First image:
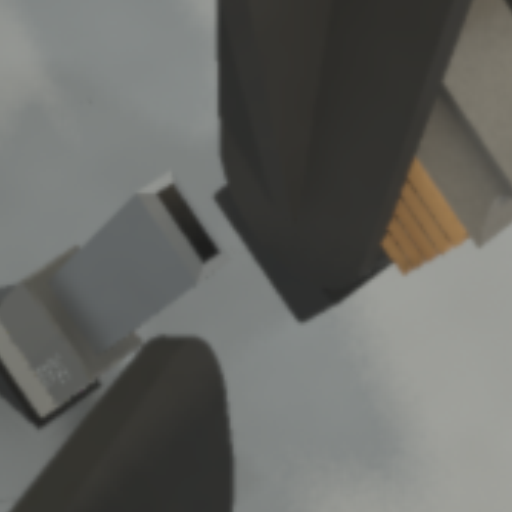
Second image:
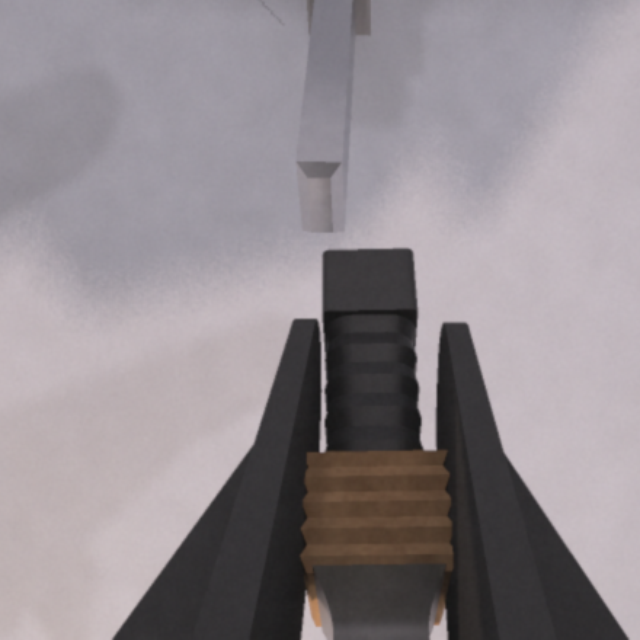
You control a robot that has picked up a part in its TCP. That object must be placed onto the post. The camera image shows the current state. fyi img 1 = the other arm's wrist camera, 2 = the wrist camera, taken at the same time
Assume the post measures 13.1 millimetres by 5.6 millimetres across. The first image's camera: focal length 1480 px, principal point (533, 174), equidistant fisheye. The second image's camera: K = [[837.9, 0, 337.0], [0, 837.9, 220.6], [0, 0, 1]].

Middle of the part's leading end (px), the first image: (287, 238)
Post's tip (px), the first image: (188, 223)
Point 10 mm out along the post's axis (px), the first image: (217, 198)
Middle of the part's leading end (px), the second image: (367, 292)
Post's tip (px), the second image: (320, 206)
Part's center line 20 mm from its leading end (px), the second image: (372, 438)
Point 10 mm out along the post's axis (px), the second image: (315, 269)
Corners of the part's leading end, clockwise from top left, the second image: (322, 248), (413, 246), (408, 330), (327, 332)
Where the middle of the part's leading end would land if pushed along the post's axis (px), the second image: (369, 248)
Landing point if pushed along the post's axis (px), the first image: (264, 254)
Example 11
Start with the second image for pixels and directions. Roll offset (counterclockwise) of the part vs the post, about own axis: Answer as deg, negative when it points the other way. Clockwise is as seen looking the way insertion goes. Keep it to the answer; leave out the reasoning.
0.0
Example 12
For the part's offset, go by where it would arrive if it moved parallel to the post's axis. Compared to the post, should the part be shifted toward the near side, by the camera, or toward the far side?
Toward the near side, 7.9 mm.
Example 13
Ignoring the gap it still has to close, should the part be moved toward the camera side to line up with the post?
Yes
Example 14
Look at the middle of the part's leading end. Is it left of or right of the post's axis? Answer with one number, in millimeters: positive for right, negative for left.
6.6
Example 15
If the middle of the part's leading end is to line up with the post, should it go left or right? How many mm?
6.6 mm left
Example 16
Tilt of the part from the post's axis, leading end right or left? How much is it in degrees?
3.0 degrees left
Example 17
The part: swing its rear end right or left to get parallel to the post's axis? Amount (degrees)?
3.0 degrees left
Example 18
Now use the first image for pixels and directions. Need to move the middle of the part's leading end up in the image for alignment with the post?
Yes
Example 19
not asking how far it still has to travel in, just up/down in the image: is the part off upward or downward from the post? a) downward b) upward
a
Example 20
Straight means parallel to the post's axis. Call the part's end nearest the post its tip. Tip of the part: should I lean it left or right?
Right.
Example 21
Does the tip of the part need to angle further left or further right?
Further right
